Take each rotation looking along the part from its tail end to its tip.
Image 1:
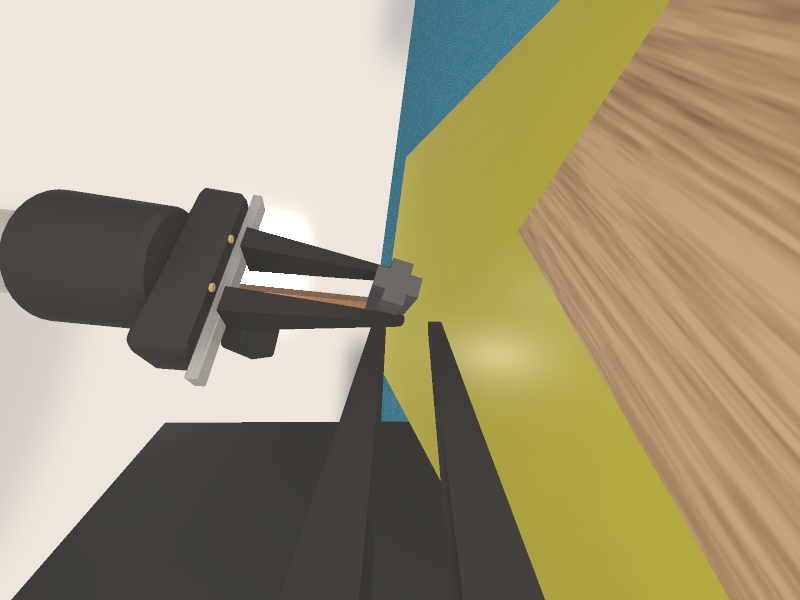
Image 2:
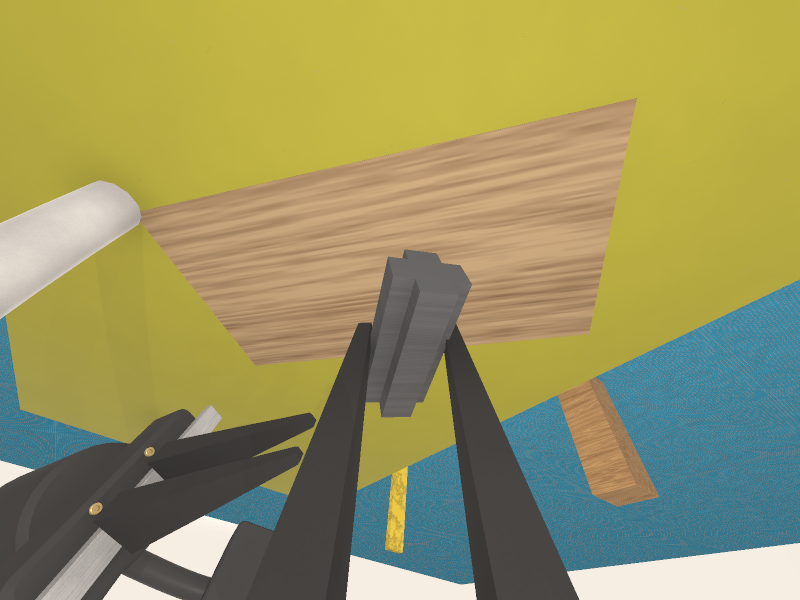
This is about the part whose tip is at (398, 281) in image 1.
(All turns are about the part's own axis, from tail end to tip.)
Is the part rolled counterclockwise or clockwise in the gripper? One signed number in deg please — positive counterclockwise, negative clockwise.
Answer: +10
